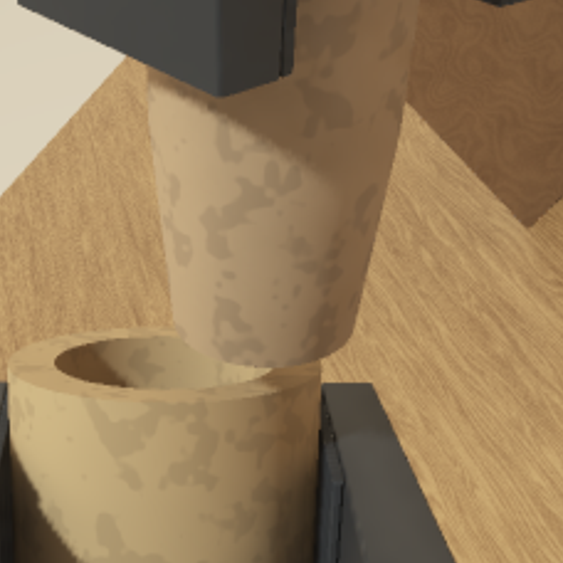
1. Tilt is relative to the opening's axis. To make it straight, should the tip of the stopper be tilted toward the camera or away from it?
The tip should be tilted 18° toward the camera.
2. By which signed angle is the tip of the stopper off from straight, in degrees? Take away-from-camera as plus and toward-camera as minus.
+18°
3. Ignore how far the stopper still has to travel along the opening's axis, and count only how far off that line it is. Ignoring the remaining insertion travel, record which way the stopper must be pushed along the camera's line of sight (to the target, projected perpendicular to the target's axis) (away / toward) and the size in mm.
Away, 8.9 mm
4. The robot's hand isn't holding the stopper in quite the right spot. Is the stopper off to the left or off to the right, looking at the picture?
It's off to the right.
